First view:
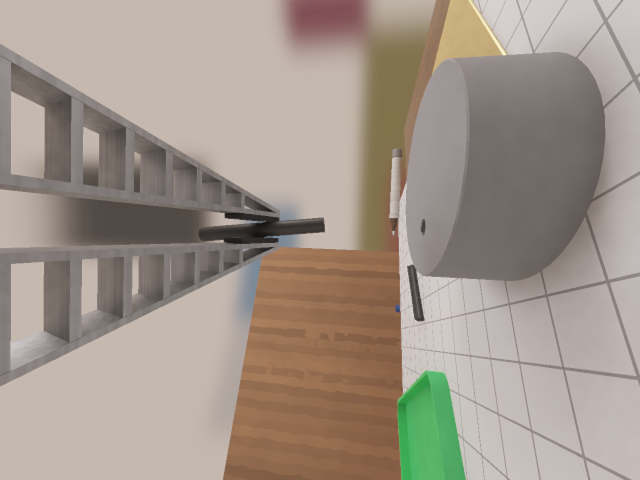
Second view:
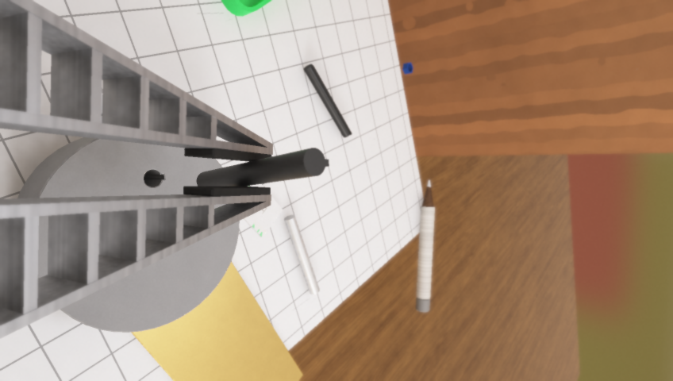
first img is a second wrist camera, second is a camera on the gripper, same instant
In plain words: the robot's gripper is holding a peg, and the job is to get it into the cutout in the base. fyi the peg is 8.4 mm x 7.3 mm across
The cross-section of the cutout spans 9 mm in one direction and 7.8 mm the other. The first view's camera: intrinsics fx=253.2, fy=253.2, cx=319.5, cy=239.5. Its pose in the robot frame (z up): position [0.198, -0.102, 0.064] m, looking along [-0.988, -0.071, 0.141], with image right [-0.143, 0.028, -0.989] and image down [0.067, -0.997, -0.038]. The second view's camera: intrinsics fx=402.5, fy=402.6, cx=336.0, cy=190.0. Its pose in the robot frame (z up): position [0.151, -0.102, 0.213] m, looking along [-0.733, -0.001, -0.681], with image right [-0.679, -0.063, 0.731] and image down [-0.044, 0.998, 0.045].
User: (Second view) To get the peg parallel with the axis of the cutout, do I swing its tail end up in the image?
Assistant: no

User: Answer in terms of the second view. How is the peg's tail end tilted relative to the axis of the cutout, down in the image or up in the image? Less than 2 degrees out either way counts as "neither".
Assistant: up

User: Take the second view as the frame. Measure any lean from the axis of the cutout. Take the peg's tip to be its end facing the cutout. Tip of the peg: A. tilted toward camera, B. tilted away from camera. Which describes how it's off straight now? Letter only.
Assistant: B

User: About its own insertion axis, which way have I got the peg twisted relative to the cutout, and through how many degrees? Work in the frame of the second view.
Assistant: Clockwise, through 10 degrees.

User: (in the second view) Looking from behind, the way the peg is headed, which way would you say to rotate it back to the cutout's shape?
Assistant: Counterclockwise.

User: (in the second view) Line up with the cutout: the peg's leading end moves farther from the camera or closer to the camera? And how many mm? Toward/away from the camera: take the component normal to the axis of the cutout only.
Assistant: 0.0 mm
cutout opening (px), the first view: x=422, y=227
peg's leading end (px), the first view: x=324, y=224
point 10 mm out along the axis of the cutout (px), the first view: x=400, y=227
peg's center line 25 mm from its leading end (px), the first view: x=273, y=228
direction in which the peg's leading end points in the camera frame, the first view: [0.99, -0.07, -0.08]
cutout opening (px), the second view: x=153, y=178
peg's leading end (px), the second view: x=206, y=181
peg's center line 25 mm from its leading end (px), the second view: x=241, y=175
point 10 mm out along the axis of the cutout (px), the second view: x=163, y=179
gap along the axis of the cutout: 45.4 mm
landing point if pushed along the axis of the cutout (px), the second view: x=153, y=178
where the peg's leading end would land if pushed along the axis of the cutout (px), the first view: x=422, y=227

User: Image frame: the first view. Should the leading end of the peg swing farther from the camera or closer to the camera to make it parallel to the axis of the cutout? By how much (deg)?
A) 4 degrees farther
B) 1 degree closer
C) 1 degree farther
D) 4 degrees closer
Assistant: D

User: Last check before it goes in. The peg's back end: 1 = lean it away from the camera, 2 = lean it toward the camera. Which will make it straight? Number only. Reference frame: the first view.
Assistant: 1
